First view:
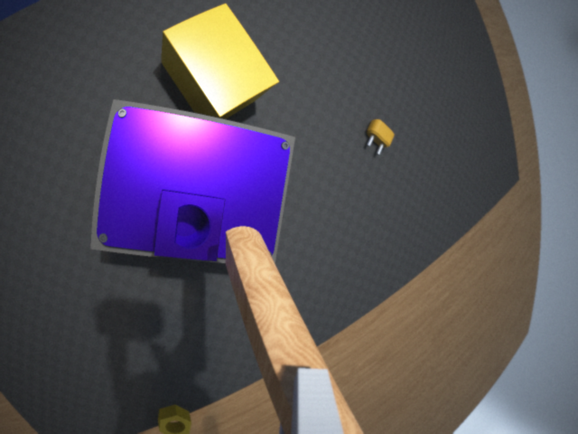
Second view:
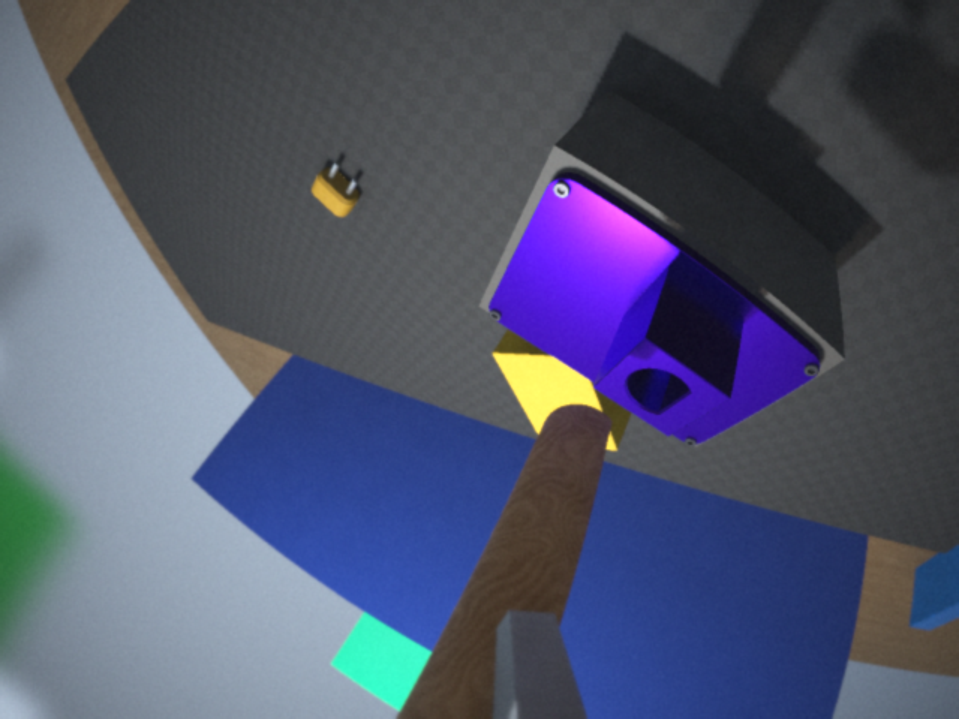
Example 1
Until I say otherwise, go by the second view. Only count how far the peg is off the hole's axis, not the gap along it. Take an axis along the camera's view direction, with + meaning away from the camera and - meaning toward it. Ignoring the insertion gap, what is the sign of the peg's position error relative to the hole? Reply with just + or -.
-
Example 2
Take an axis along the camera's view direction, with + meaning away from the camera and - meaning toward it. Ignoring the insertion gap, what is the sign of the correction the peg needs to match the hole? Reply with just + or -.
+
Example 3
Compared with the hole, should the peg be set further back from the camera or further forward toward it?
Further back
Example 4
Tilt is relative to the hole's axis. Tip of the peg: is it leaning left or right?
Left.
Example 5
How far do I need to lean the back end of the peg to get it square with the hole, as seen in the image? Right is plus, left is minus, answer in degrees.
-6°
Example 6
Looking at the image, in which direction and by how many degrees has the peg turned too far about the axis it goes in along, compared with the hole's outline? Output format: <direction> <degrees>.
counterclockwise 13
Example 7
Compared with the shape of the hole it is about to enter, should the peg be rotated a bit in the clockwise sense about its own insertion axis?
Yes
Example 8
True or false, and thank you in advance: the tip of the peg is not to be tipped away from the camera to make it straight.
True
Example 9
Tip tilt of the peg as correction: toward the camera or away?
As correction, the tip should be tilted 25° toward the camera.
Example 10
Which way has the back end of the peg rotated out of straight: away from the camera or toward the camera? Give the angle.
Toward the camera, 25°
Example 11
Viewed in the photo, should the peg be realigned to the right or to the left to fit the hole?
Right
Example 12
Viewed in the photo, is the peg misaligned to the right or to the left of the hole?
Left
